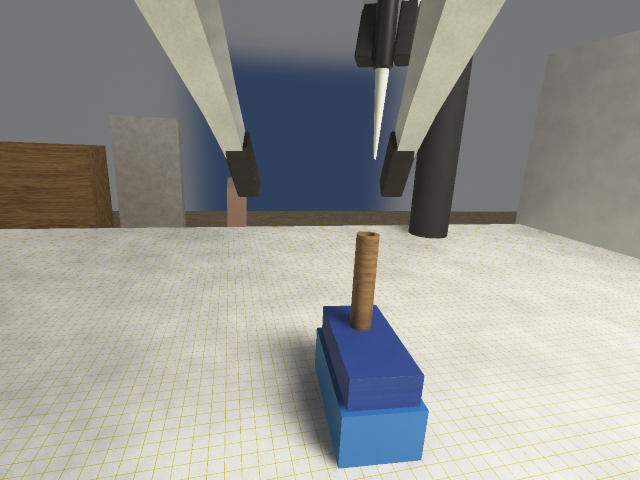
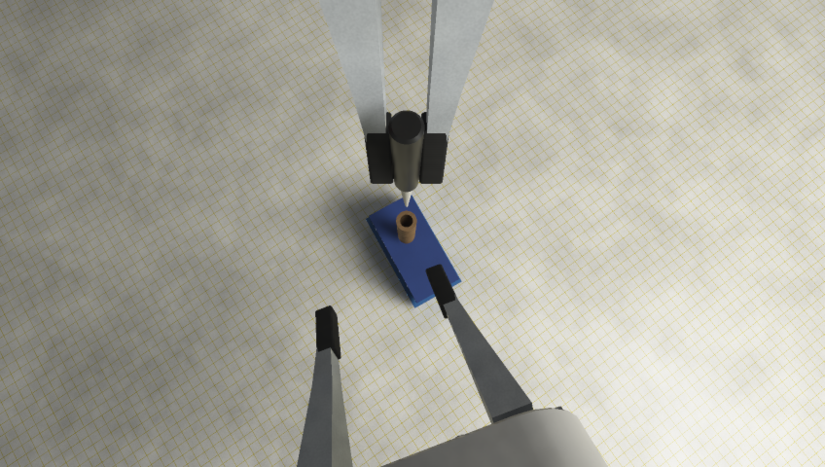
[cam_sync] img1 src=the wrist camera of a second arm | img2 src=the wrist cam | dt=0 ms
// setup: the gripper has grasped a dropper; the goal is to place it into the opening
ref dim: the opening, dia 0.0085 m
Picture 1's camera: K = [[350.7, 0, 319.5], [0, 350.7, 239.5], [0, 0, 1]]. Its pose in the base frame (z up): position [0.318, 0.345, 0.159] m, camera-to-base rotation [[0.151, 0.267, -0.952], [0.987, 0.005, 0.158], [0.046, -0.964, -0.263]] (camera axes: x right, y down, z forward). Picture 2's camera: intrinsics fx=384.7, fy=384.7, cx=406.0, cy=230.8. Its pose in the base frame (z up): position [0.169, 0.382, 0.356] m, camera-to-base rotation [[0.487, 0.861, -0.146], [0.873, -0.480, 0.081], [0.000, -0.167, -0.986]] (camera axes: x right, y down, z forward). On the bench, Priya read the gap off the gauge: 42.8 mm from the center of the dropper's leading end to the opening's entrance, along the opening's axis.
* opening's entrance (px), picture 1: (368, 234)
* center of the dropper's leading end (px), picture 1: (374, 159)
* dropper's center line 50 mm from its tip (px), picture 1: (383, 59)
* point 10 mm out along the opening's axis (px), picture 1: (369, 217)
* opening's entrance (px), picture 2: (406, 220)
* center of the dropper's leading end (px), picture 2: (406, 205)
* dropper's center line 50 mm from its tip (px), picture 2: (406, 177)
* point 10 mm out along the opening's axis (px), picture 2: (406, 217)
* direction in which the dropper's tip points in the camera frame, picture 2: [0.00, 0.17, 0.99]
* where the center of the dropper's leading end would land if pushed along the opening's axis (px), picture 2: (406, 220)
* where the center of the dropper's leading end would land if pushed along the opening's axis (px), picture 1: (368, 234)

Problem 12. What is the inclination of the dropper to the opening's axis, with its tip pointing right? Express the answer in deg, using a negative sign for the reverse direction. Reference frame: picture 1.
0.0

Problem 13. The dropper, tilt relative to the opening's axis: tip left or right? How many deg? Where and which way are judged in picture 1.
0.0 degrees
